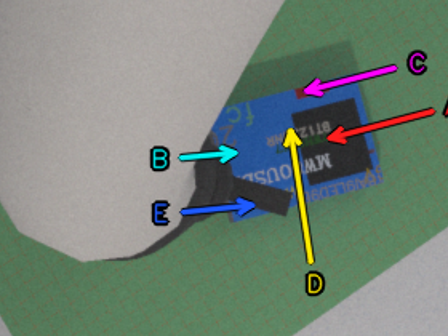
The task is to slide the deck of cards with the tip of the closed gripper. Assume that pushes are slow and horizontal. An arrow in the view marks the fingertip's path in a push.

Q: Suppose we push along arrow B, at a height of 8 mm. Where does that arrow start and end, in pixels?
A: From [181, 157] to [234, 152]

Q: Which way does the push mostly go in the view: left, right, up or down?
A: right

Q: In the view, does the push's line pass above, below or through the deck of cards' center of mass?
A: Through it

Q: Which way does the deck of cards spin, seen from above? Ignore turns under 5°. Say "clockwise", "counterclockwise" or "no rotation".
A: no rotation
